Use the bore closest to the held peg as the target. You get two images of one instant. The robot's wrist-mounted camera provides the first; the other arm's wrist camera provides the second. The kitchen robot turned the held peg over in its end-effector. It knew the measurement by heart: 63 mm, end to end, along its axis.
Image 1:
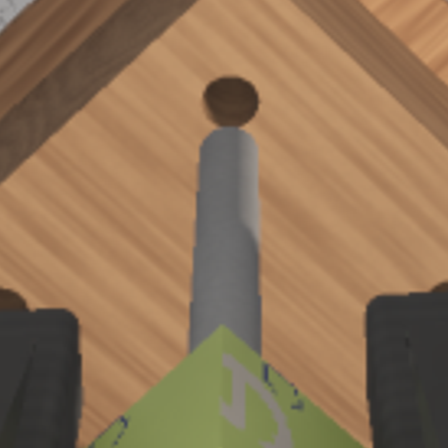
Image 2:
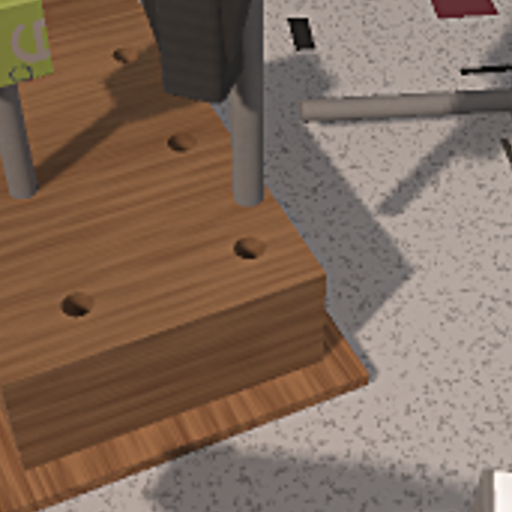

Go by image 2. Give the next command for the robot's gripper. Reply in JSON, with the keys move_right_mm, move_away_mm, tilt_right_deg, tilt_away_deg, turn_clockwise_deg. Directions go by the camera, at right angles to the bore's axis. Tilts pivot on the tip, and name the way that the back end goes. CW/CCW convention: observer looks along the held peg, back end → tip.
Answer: {"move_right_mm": -0.1, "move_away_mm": 0.0, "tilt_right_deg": 0, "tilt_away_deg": 0, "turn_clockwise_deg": 0}
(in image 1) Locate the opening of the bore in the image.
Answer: (230, 102)
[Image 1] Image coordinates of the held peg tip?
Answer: (228, 150)
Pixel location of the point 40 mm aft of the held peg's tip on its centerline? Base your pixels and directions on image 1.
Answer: (223, 394)
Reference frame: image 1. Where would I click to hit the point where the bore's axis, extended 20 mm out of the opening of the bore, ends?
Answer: (228, 194)
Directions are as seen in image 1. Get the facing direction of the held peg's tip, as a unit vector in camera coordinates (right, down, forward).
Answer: [-0.11, -0.28, 0.95]
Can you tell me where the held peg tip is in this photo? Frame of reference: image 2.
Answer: (248, 199)
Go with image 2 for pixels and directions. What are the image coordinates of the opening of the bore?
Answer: (249, 248)
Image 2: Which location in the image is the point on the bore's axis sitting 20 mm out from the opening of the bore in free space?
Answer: (247, 156)
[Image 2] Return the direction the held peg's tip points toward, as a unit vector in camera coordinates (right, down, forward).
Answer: [-0.01, 0.68, 0.73]
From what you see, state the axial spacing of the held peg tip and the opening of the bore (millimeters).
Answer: 11.1 mm
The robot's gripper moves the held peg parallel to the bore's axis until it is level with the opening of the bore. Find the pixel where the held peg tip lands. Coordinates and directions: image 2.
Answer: (249, 247)
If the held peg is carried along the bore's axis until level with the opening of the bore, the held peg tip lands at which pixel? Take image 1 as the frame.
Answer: (229, 101)
